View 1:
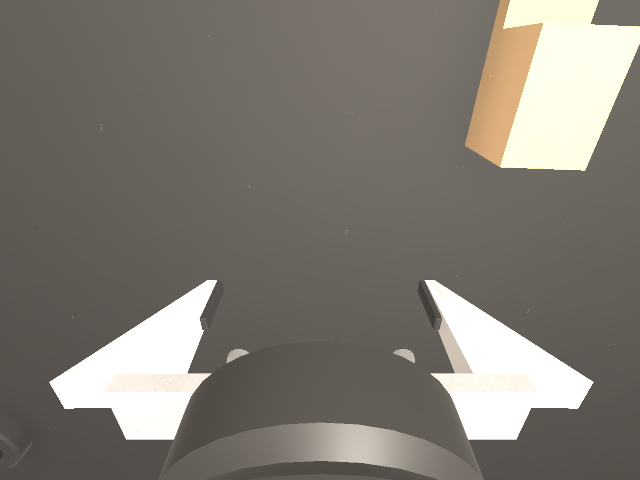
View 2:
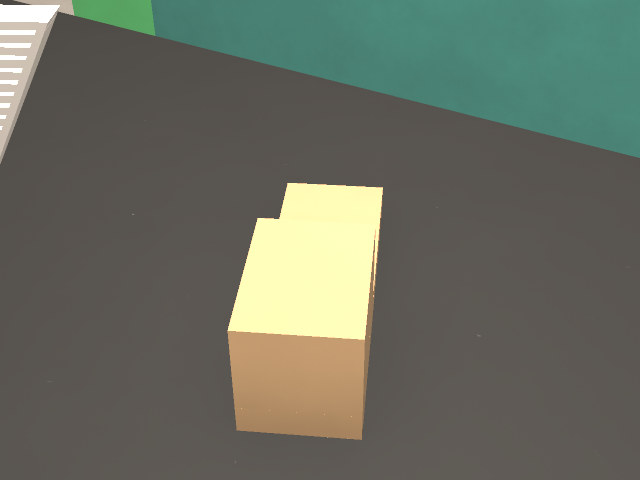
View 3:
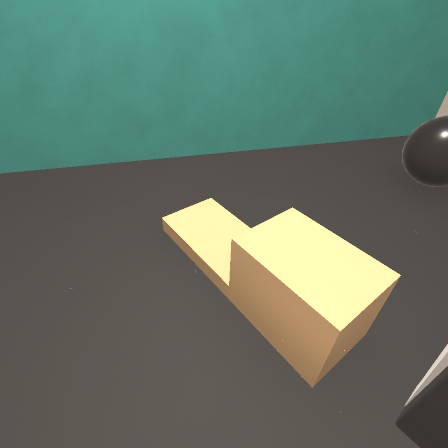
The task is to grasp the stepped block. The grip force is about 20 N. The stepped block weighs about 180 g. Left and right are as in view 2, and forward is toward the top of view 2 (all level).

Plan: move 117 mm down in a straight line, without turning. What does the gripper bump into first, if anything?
Nothing
